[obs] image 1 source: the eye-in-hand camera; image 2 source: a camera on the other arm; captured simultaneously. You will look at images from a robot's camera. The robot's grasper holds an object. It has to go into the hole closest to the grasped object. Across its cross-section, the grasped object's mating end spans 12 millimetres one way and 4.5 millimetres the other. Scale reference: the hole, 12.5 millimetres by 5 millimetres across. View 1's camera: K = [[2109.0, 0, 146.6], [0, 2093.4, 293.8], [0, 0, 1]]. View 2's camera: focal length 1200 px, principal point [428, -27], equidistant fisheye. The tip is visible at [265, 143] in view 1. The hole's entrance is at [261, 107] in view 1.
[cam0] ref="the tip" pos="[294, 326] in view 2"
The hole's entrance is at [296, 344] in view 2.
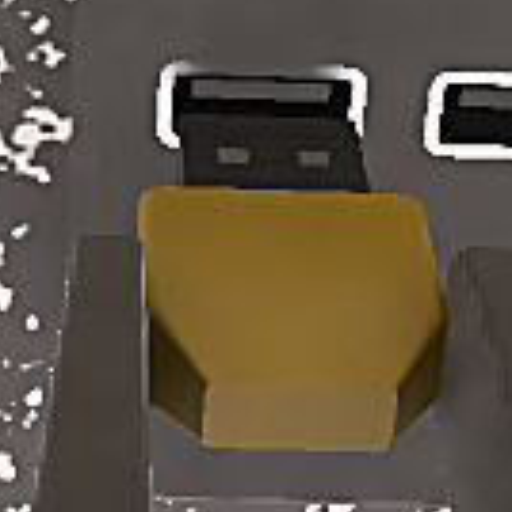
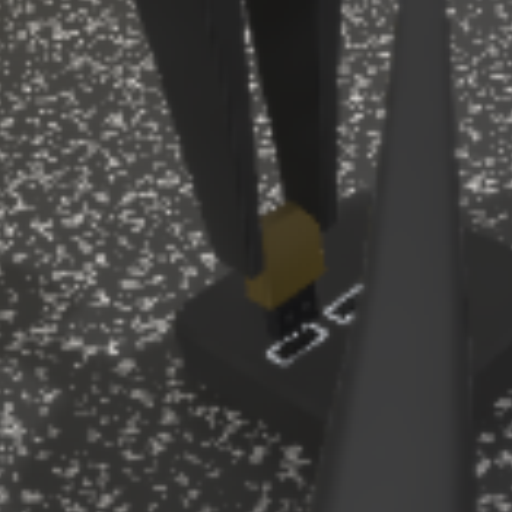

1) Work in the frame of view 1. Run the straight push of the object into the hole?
Yes. It's lined up and straight, so push it straight in.

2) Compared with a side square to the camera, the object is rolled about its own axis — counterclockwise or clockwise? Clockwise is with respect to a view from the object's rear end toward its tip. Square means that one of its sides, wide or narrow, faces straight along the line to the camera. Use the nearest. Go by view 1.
Clockwise
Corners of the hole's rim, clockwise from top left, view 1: [173, 72], [353, 78], [346, 141], [169, 135]
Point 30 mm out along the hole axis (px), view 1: [291, 356]
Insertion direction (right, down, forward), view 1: [-0.01, -0.56, 0.83]
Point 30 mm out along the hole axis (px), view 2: [280, 237]
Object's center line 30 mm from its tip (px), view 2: [277, 218]
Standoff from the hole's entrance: 5.1 mm
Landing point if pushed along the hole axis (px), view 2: [296, 344]
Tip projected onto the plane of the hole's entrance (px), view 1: [261, 107]
